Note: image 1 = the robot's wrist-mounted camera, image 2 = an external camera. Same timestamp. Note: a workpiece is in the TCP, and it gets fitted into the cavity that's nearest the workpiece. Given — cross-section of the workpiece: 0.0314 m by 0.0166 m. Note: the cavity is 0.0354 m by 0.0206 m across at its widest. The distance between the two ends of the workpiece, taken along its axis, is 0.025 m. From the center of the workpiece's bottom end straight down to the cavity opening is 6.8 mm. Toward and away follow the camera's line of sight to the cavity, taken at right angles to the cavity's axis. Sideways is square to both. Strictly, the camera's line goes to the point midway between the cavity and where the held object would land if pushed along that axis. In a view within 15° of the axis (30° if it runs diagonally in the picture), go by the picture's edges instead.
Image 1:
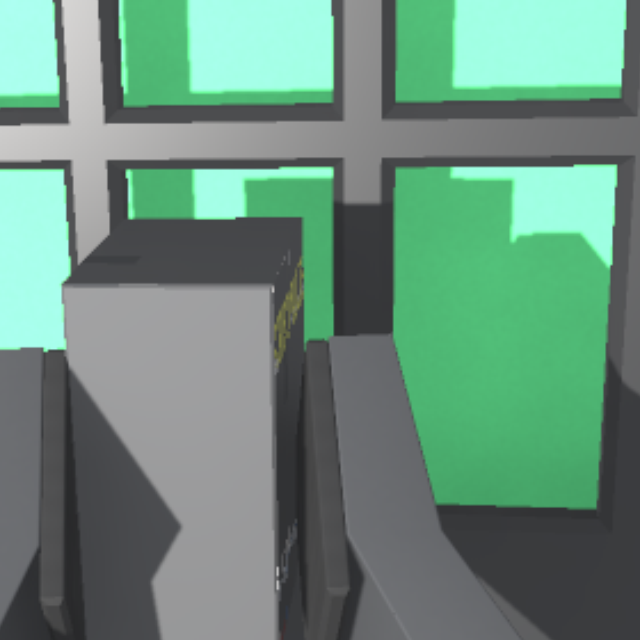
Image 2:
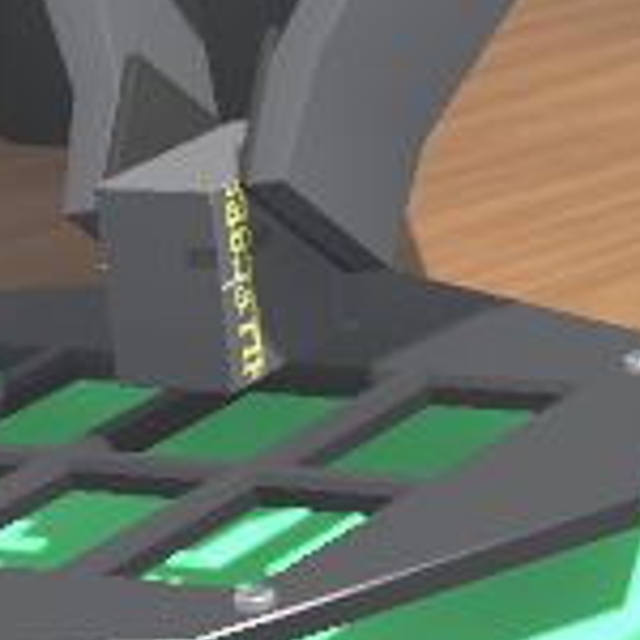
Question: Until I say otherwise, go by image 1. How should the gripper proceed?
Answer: It's lined up and straight, so slide it straight in.
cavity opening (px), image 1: (228, 348)
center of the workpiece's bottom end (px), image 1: (218, 378)
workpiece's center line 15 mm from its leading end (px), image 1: (193, 432)
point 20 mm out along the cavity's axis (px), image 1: (196, 414)
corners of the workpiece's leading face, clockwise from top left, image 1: (125, 217), (303, 216), (306, 532), (140, 526)
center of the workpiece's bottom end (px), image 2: (243, 354)
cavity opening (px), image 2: (243, 409)
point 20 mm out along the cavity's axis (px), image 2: (226, 252)
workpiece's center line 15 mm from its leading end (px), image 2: (229, 235)
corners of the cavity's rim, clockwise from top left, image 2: (96, 446), (248, 363), (387, 373), (239, 457)
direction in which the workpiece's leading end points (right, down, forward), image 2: [0.10, 0.93, 0.36]
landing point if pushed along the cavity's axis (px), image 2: (248, 407)
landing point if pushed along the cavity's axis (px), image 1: (228, 357)
